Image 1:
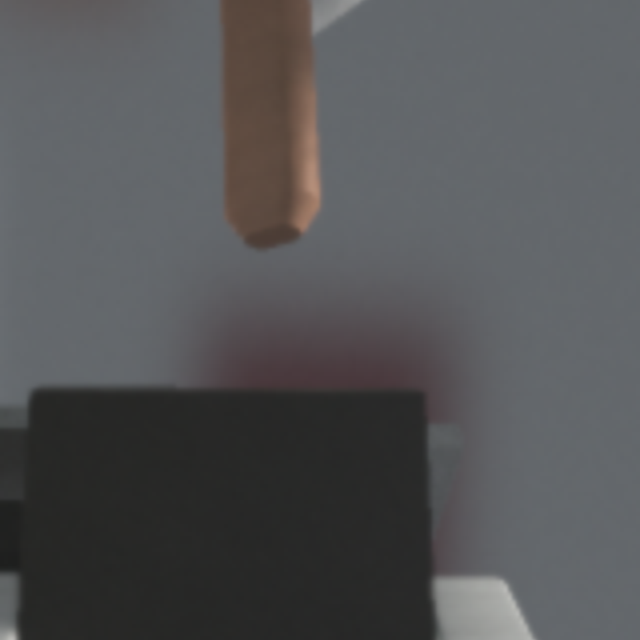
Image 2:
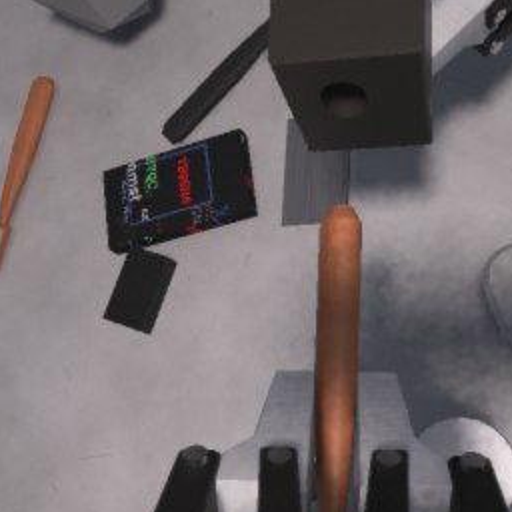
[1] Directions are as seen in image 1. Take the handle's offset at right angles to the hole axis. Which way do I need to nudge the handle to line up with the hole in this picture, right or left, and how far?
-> Left, 2 mm
